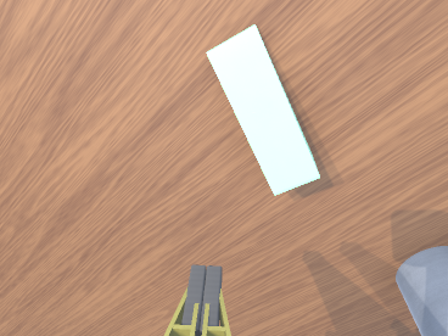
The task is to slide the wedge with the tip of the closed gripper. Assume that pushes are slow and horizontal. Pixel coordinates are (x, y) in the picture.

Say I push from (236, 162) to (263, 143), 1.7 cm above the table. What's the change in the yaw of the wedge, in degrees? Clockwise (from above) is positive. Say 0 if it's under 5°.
0
